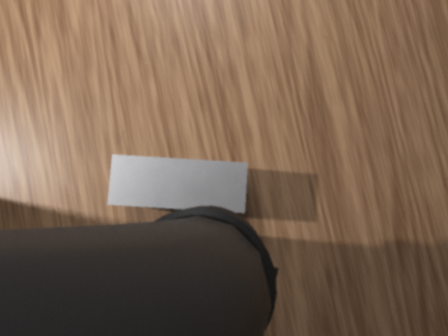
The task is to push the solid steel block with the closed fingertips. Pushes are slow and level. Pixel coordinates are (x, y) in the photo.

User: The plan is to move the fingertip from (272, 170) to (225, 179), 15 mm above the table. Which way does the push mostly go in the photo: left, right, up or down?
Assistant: left

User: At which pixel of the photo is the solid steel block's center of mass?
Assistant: (182, 184)

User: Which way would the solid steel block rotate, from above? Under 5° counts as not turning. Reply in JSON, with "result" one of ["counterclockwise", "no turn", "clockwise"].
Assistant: {"result": "no turn"}
